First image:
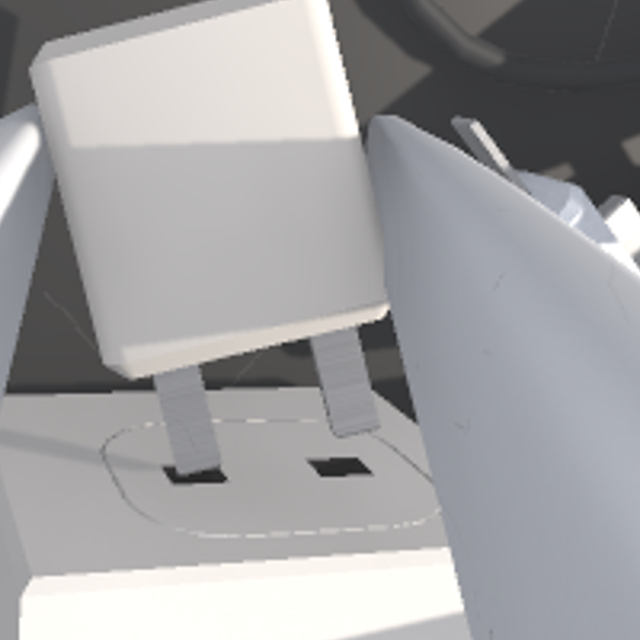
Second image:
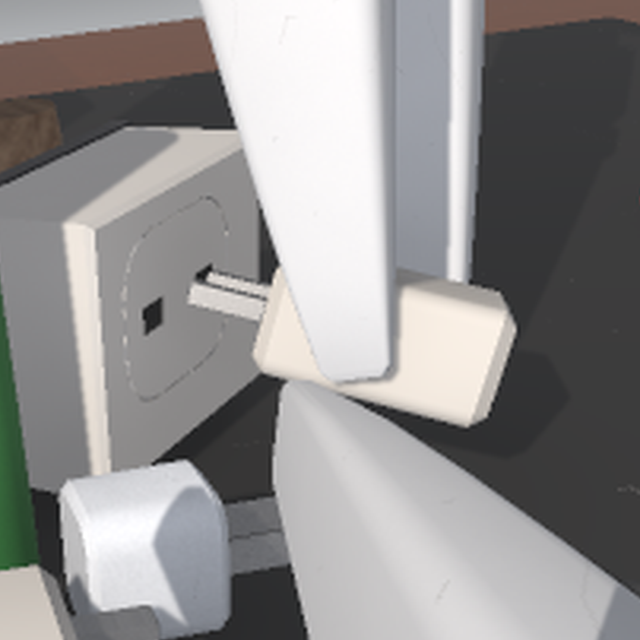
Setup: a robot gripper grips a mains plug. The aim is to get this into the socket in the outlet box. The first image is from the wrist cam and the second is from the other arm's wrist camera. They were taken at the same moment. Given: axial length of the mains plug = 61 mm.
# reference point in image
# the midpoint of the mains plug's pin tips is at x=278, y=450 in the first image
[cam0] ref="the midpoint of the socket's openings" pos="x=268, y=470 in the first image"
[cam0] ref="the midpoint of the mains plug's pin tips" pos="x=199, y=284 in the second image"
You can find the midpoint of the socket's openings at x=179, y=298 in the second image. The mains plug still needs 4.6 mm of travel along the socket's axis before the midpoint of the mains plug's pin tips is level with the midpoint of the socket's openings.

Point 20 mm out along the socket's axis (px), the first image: x=281, y=335
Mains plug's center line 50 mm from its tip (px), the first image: x=190, y=98
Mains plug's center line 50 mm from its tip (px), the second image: x=442, y=346
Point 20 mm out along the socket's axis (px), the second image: x=267, y=309
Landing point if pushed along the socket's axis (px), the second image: x=179, y=282
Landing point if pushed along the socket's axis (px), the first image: x=274, y=481

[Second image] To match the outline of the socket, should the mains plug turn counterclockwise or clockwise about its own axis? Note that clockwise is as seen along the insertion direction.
Counterclockwise

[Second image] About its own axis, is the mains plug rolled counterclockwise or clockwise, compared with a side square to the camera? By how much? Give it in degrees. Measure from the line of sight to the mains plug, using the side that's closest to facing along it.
Counterclockwise, 8 degrees

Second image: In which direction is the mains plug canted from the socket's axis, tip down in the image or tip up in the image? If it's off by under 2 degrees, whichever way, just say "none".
Up

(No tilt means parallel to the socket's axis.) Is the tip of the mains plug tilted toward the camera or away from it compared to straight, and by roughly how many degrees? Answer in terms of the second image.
Toward the camera, 19°

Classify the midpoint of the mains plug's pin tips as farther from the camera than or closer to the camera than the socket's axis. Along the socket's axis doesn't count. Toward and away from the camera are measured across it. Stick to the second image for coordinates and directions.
Closer

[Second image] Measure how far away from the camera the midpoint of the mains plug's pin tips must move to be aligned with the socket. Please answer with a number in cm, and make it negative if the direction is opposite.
0.09

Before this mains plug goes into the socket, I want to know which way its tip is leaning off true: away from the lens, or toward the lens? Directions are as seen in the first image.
Toward the lens
